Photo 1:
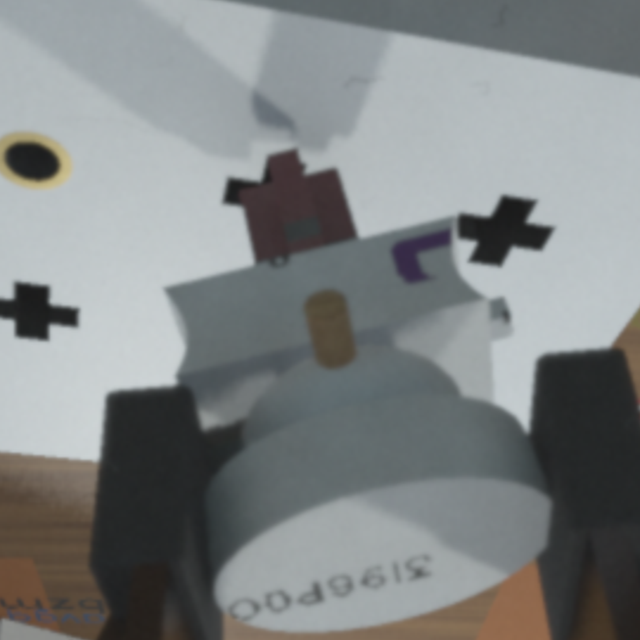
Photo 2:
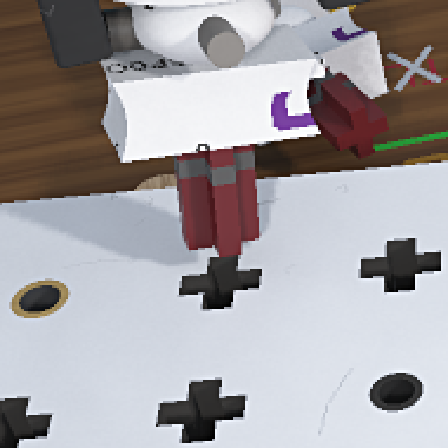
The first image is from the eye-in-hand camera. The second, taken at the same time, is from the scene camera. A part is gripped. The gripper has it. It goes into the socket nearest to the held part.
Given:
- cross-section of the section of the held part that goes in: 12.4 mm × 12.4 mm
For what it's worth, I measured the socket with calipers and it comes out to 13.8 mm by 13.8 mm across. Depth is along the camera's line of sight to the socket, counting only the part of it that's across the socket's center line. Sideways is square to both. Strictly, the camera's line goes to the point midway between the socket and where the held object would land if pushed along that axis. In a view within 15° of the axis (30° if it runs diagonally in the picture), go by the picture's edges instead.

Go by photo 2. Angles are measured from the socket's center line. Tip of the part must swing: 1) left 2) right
2
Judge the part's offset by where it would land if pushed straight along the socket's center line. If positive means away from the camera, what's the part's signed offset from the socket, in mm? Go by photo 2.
+5.7 mm
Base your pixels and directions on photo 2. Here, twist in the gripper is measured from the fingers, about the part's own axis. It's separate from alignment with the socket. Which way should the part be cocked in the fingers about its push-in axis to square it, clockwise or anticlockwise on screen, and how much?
clockwise, 4.5°
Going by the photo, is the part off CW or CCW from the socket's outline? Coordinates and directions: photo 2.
It's off 21.3° CCW.
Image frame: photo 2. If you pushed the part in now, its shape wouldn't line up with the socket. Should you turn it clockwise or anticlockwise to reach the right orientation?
Turn it clockwise.
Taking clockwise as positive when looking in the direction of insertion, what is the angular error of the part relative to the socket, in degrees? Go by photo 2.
-21.3°
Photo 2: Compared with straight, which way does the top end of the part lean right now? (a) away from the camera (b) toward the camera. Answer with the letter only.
a
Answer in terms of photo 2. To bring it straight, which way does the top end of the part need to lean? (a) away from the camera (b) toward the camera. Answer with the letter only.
b
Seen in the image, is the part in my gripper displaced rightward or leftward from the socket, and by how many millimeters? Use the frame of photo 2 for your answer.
Rightward, 2.3 mm
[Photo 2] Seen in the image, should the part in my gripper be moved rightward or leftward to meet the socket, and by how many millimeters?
Leftward, 2.3 mm
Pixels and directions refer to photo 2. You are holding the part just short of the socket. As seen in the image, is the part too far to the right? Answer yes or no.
Yes
